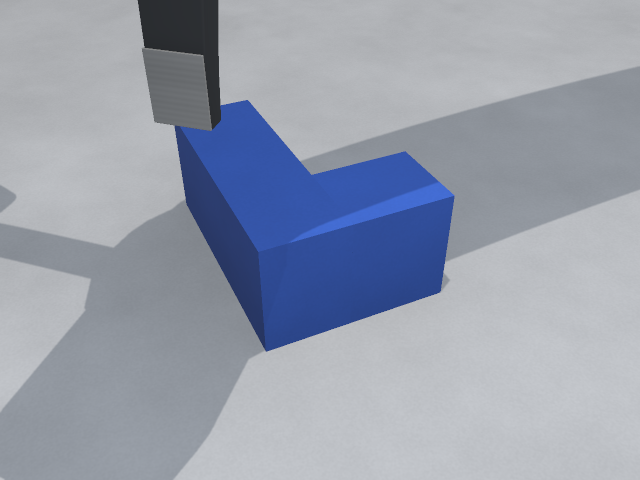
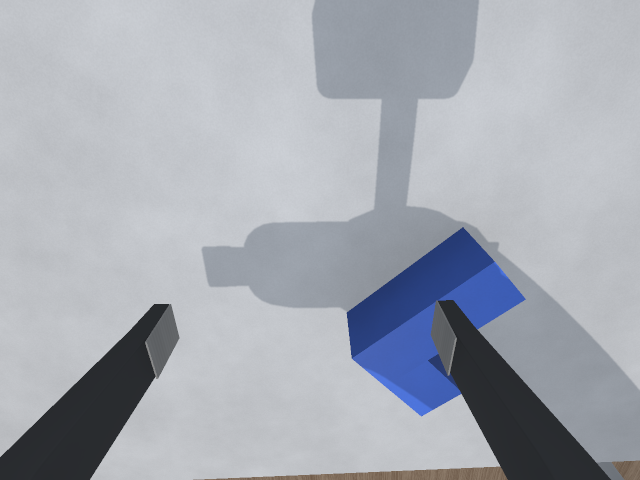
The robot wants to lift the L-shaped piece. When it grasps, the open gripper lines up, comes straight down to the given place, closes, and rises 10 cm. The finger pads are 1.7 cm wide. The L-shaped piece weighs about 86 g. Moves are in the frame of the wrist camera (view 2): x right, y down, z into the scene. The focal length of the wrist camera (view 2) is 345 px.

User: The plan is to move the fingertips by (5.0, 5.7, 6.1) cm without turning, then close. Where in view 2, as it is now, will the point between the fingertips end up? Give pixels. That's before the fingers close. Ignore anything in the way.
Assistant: (395, 394)

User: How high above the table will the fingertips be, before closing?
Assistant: 1.7 cm

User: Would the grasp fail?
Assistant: Yes
